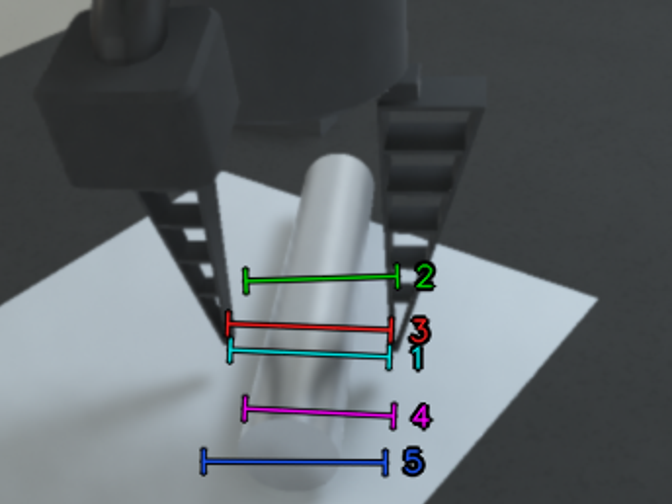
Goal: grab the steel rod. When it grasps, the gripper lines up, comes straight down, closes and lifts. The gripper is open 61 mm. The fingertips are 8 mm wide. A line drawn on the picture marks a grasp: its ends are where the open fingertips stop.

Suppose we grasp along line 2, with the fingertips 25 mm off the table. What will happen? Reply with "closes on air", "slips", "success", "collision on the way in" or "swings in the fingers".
slips
